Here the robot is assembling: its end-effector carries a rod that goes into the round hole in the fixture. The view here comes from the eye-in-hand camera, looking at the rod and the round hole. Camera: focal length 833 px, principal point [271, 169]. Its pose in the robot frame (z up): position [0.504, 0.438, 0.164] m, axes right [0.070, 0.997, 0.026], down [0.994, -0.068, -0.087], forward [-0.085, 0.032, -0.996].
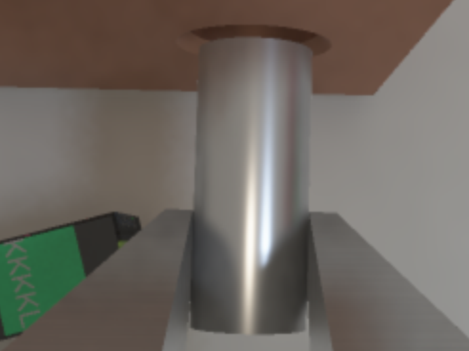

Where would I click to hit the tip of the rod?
[255, 51]
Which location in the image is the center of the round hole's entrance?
[254, 44]
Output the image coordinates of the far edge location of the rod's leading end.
[255, 63]
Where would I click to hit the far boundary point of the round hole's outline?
[253, 58]
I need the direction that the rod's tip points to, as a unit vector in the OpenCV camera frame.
[0.03, -1.00, 0.09]
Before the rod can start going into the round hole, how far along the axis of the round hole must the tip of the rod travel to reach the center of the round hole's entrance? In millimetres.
1 mm
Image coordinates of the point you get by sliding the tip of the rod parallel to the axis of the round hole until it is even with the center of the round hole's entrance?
[255, 45]
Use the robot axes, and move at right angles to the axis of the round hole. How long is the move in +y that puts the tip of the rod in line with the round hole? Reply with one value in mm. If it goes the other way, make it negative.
0
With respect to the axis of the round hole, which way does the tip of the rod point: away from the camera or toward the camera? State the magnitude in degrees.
0 degrees
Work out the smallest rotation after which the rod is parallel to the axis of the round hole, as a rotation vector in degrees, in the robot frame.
[0, 0, 0]
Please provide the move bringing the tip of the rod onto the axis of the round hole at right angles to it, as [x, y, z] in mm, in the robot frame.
[0.0, -0.2, 0.2]
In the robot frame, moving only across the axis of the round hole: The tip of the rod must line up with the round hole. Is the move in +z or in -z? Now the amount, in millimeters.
0 mm
